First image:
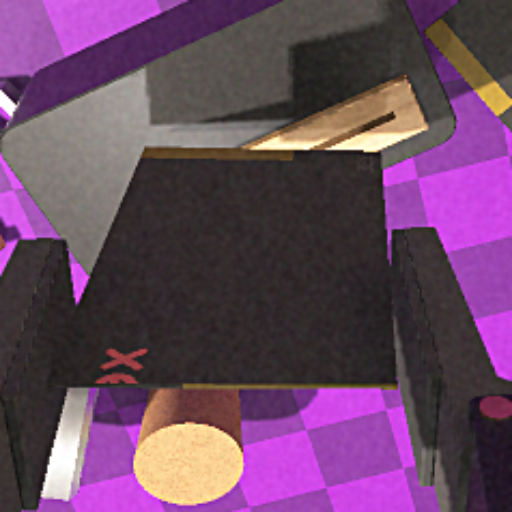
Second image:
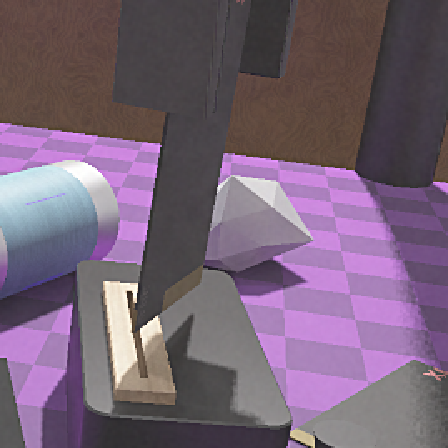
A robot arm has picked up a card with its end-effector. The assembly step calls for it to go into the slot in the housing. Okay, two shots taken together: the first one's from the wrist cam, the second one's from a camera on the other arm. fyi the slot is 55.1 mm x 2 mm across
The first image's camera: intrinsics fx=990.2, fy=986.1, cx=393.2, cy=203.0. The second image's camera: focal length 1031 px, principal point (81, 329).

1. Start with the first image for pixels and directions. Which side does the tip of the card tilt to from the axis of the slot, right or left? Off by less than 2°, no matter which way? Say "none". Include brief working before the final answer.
Tip at (263, 150)
50 mm back along its center line: (244, 264)
If it were straight, that would be at (266, 265)
The difference has a component of 22.8 px left
At about 5.42 px/mm, that's 22.8 / 5.42 = 4.2 mm
Its back end leans asin(4.2 / 50) = 5° that way, so its tip points right
Final answer: right
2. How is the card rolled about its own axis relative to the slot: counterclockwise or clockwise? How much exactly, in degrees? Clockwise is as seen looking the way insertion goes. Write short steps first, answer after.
Across its tip, its midline runs from (151, 148) to (374, 152)
Matched to the slot, that would run from (165, 190) to (365, 108)
So it's rolled about 25° clockwise
Final answer: 25° clockwise
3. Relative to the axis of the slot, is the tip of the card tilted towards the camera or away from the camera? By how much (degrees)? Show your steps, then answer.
Tip at (263, 150)
50 mm back along its center line: (244, 264)
If it were straight, that would be at (266, 265)
The difference has a component of 1.8 px towards the camera
At about 4.54 px/mm, that's 1.8 / 4.54 = 0.4 mm
Its back end leans asin(0.4 / 50) = 0° that way
Final answer: 0°
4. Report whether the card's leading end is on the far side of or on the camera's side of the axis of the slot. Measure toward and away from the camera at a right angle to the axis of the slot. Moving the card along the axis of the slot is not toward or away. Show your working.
The first image: tip at (263, 150), slot at (289, 161)
The second image: tip at (168, 306), slot at (135, 330)
Let g be the gap along the axis, d the offset away from the first image's camera, and s the offset to the right in the first image
s ≈ -5.9 mm
In the first image it looks -3.0 mm out along the axis: 0.44 g + 0.9 d + 0.03 s = -3.0
In the second image it looks 7.2 mm out along the axis: 0.92 g + 0.11 d - 0.39 s = 7.2
Solving: g = 6.1 mm, d = -6.1 mm
Final answer: camera's side
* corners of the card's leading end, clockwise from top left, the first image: (151, 146), (375, 150), (374, 153), (151, 149)
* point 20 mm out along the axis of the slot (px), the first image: (293, 200)
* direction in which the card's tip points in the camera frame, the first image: [-0.04, -0.47, 0.88]
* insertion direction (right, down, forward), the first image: [-0.13, -0.48, 0.87]
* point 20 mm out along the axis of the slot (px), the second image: (145, 258)
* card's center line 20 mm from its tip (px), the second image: (180, 233)
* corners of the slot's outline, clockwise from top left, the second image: (125, 290), (132, 291), (148, 377), (140, 376)
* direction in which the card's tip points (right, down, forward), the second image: [-0.13, 0.93, 0.34]
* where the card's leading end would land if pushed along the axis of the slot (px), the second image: (165, 327)
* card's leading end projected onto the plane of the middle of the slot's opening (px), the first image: (263, 138)
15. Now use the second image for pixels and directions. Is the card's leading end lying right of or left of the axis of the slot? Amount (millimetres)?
7.6 mm right
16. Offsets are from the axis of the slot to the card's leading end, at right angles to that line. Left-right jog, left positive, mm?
7.6 mm
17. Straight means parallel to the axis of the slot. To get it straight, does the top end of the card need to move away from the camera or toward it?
Toward
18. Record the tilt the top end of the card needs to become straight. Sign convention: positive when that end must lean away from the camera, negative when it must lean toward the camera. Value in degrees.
-5°
